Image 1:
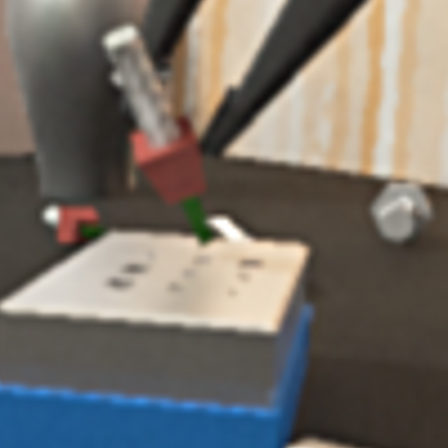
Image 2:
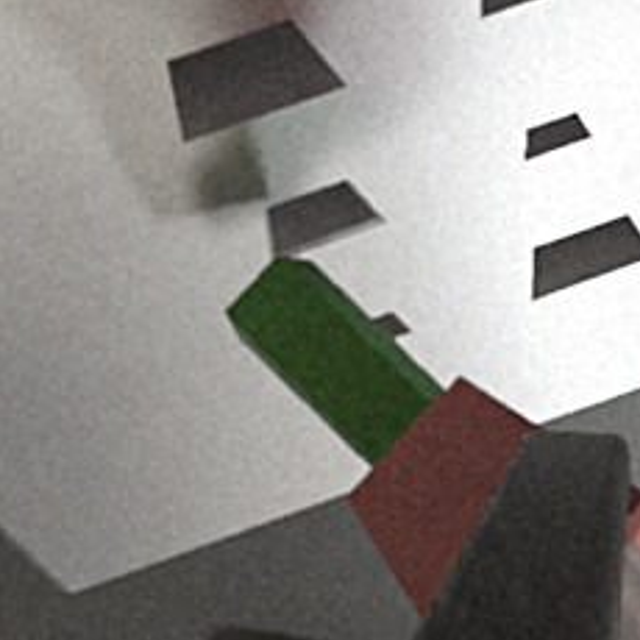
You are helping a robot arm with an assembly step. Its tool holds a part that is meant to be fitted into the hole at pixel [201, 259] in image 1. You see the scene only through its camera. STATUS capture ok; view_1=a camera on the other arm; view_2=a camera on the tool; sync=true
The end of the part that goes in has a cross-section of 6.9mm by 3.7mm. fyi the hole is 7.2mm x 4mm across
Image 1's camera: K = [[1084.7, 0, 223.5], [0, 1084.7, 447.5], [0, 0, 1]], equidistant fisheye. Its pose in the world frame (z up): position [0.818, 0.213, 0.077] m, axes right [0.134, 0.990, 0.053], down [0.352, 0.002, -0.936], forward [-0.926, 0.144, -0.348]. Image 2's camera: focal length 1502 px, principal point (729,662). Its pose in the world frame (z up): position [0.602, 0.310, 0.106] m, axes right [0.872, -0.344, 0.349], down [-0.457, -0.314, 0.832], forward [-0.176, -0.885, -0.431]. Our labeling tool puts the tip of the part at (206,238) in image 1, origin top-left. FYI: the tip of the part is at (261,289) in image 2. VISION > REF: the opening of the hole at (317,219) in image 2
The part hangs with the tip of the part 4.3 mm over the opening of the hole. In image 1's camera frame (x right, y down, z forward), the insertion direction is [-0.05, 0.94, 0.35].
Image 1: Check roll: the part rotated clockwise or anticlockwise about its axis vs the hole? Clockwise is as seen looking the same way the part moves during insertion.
anticlockwise
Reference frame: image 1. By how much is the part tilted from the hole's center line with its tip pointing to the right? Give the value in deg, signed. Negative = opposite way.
22
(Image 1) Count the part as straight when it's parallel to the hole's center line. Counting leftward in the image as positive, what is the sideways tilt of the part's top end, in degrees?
22°
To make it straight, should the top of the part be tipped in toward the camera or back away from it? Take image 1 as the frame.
It should be tipped 23 degrees back away from the camera.
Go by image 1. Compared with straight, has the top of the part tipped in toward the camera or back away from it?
It has tipped 23 degrees in toward the camera.
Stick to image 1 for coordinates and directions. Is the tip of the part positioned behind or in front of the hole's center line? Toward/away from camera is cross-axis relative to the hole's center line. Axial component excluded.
behind
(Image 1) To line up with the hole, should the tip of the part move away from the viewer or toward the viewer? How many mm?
toward, 5 mm
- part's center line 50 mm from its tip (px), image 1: (126,50)
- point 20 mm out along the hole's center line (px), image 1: (205,173)
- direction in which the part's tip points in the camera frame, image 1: [0.32, 0.69, 0.65]
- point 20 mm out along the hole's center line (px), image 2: (396,460)
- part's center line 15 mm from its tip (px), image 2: (431,454)
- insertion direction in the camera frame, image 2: [-0.35, -0.83, 0.43]
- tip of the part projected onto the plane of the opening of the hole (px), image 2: (247,241)
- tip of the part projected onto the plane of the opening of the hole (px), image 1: (205,256)
